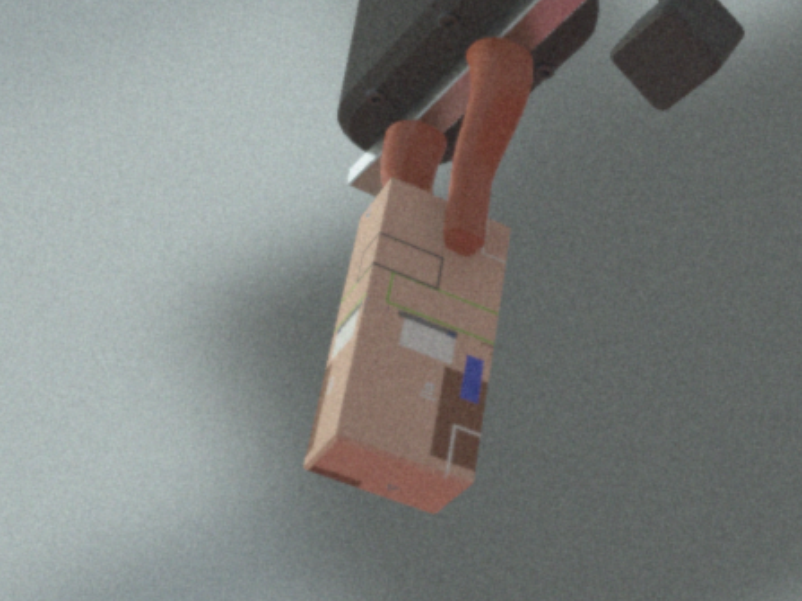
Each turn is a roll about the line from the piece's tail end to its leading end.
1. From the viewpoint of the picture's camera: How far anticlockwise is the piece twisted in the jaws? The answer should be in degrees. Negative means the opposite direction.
6.0
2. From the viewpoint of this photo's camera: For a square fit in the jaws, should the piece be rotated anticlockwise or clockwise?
Clockwise
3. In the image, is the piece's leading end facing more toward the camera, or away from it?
Toward
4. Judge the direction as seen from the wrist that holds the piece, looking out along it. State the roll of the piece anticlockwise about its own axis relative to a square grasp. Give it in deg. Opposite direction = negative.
-6.0
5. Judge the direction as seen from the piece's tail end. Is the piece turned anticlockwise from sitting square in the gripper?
No
